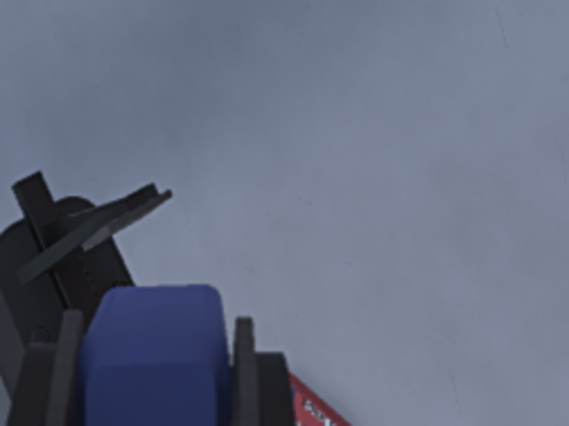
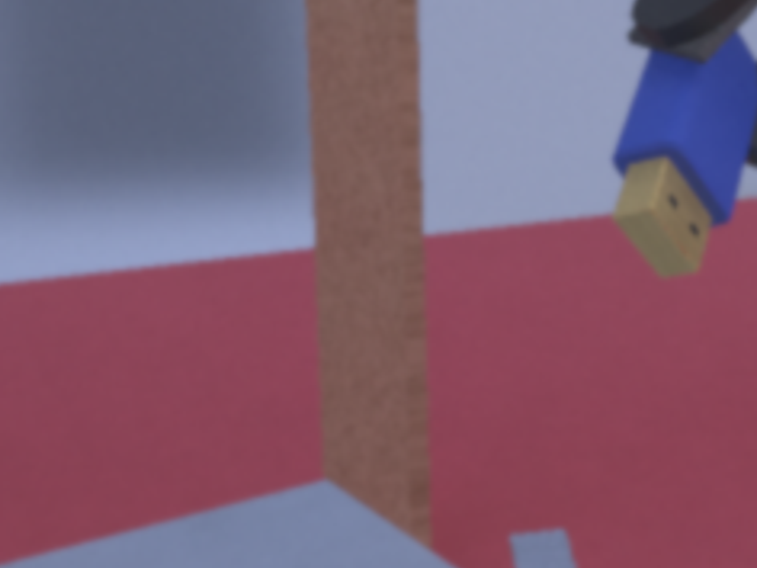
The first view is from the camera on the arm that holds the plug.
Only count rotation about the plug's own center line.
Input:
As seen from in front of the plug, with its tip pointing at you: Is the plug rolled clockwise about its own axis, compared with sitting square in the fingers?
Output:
yes
